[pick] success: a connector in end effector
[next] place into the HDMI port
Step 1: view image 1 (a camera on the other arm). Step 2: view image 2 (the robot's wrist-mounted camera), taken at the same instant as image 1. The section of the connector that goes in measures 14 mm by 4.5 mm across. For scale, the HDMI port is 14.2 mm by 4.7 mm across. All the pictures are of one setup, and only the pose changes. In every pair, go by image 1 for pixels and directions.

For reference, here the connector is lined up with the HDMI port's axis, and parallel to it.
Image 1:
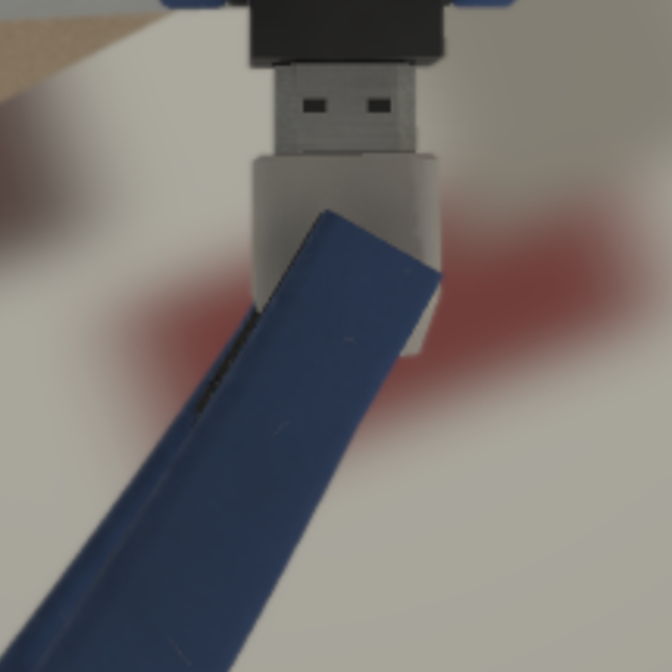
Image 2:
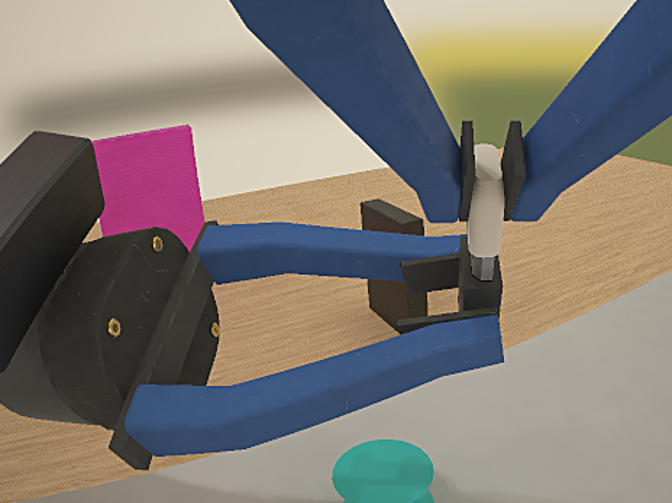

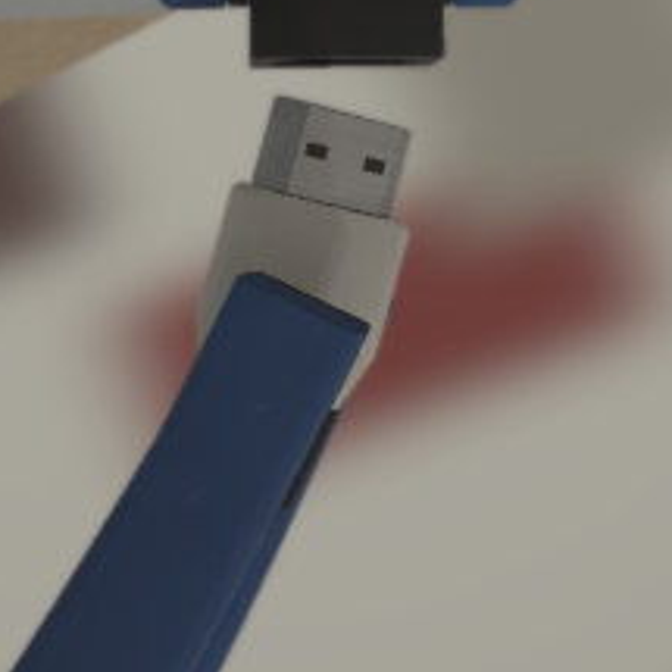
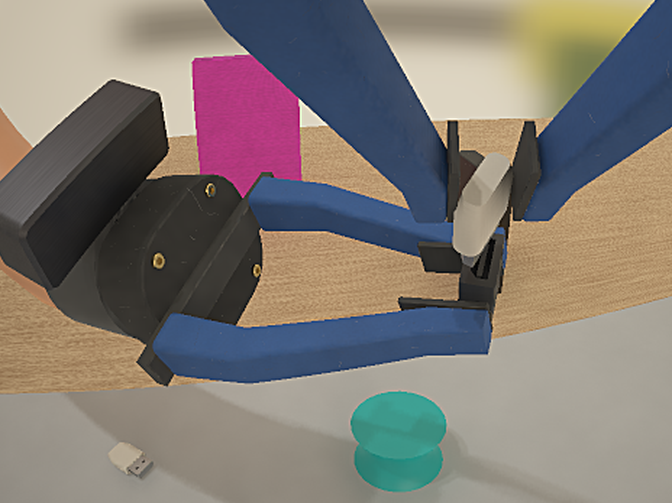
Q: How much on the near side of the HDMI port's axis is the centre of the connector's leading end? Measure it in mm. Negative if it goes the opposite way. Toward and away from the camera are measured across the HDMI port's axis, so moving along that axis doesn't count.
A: +1.6
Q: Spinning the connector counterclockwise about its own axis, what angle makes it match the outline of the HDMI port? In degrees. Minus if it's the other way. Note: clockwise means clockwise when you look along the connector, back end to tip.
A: +18
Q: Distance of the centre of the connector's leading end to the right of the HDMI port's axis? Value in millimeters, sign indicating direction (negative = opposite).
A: +0.3

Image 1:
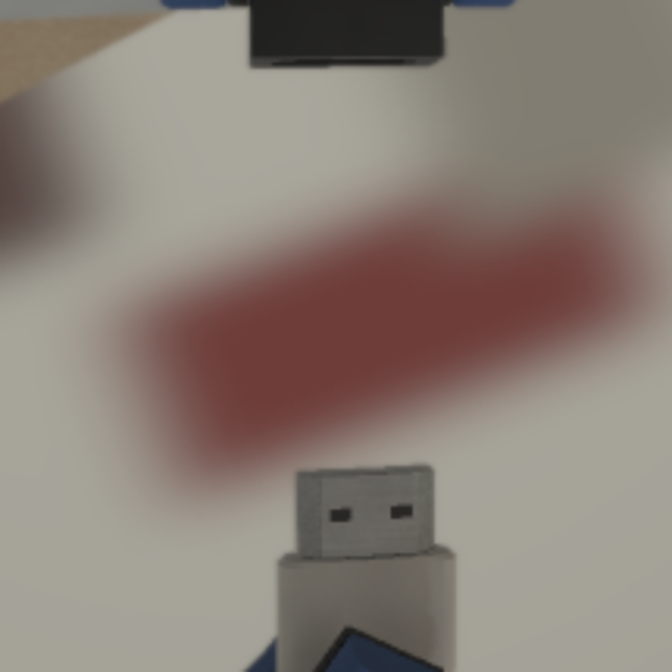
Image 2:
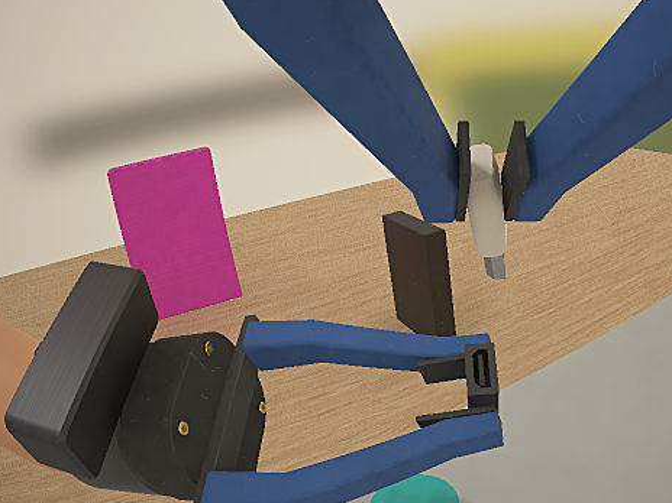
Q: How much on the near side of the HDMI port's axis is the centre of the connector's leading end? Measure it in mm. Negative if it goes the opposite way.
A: -4.6
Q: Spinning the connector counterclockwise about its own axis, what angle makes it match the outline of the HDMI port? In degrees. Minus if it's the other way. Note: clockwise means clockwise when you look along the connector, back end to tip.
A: +4
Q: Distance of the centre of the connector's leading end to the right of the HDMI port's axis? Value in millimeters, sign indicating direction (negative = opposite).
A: +2.1

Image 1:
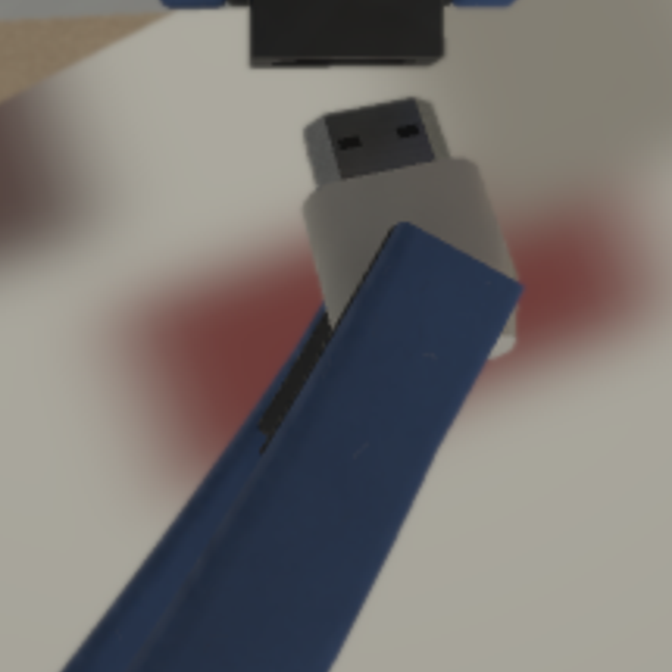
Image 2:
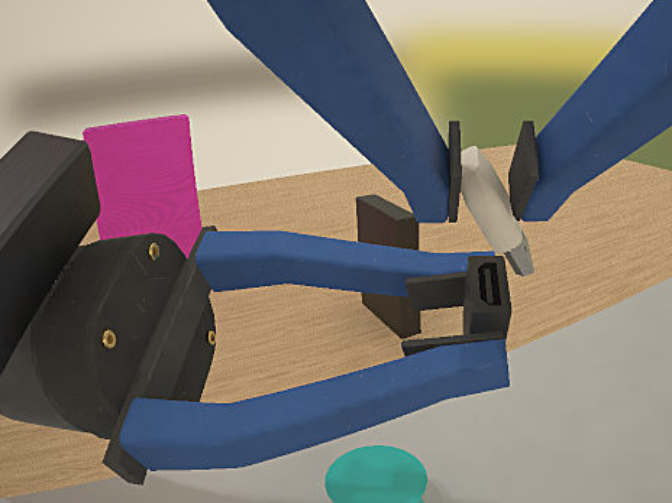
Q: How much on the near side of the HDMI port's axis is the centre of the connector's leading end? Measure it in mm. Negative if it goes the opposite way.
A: -8.2
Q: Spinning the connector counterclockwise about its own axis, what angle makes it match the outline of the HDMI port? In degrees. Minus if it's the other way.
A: -1
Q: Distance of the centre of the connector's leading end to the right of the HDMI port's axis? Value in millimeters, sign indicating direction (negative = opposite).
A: +2.3

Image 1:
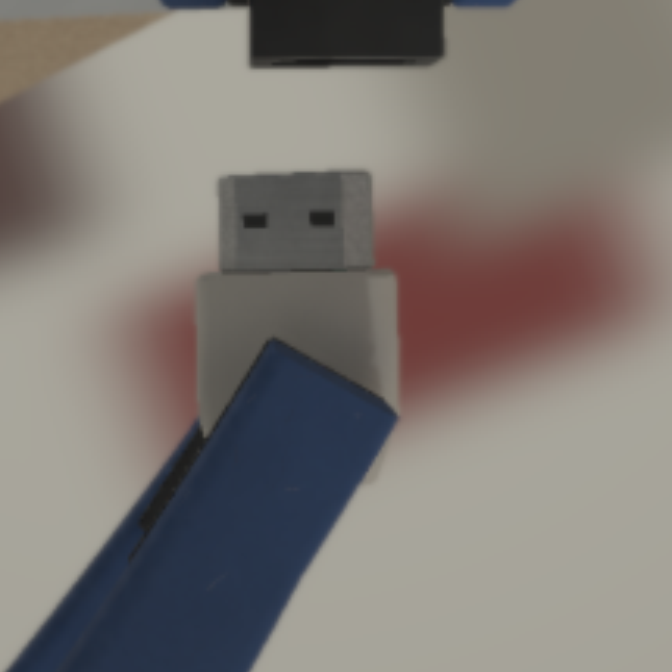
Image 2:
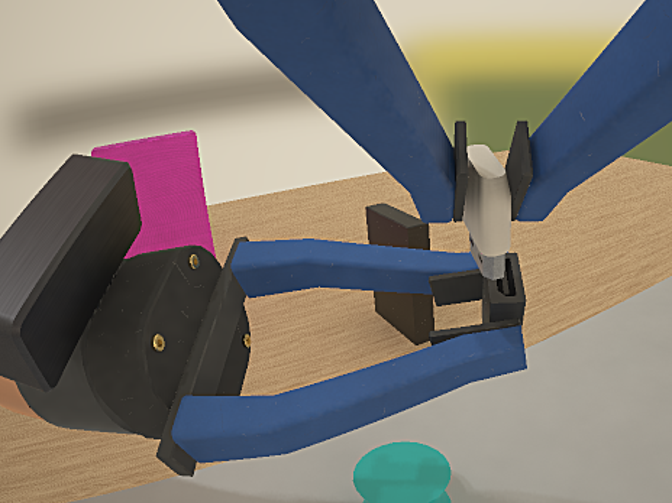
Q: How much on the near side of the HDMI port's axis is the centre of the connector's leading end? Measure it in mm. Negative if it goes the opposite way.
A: +6.6
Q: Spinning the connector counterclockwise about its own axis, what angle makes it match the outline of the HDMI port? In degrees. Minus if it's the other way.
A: -15
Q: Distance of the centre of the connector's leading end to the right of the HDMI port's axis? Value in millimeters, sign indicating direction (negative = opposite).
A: -5.0

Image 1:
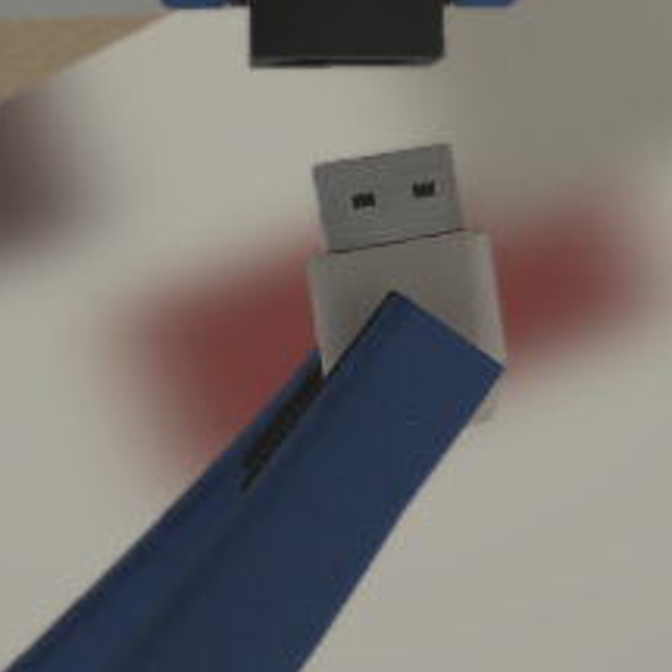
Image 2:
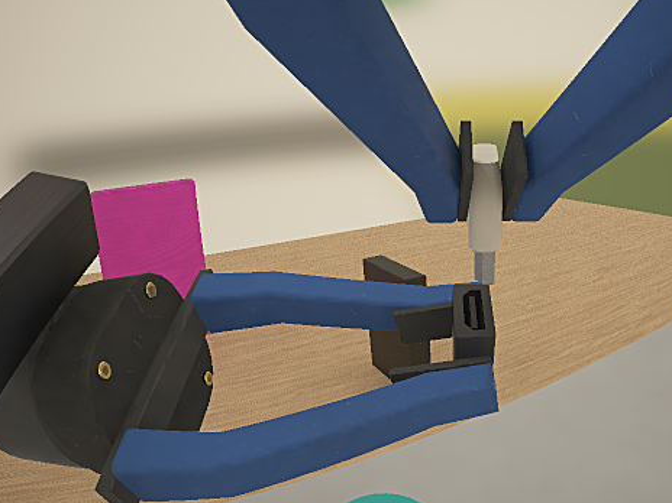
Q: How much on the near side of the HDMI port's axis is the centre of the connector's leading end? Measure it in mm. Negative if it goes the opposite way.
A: -2.9
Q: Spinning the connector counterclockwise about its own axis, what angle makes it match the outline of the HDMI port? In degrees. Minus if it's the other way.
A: +4
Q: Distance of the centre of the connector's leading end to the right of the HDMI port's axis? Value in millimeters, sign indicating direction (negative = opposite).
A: +3.7
